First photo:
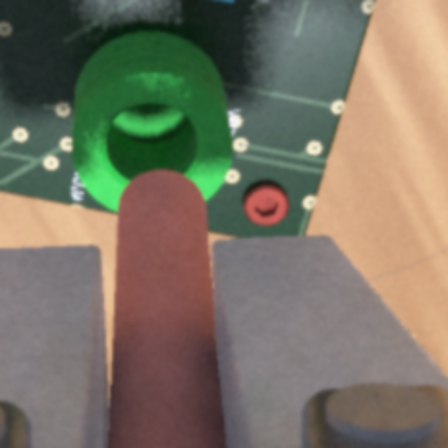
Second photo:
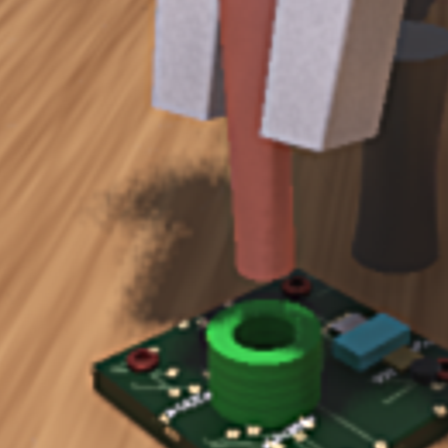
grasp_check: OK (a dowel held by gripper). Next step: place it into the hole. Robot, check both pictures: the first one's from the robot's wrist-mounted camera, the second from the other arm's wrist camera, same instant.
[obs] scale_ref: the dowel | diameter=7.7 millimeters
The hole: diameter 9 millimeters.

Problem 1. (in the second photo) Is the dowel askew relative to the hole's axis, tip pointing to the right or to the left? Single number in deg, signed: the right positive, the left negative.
2

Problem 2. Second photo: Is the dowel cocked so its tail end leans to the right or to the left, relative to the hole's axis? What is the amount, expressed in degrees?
2° left

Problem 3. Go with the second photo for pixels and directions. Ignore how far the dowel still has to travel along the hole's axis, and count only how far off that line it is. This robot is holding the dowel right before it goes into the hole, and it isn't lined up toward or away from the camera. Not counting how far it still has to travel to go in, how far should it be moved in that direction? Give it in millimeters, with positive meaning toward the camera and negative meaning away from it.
-0.7 mm

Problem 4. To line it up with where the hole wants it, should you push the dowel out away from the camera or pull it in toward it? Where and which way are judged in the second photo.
Push out
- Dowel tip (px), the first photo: [161, 208]
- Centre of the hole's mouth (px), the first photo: [152, 147]
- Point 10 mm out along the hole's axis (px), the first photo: [154, 198]
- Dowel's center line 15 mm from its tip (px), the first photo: [164, 313]
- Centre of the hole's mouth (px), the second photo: [264, 330]
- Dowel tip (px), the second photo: [266, 264]
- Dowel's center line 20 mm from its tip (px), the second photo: [258, 128]
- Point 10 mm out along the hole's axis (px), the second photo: [264, 268]
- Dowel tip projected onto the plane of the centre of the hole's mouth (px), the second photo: [266, 333]
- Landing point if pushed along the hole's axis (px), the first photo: [158, 151]
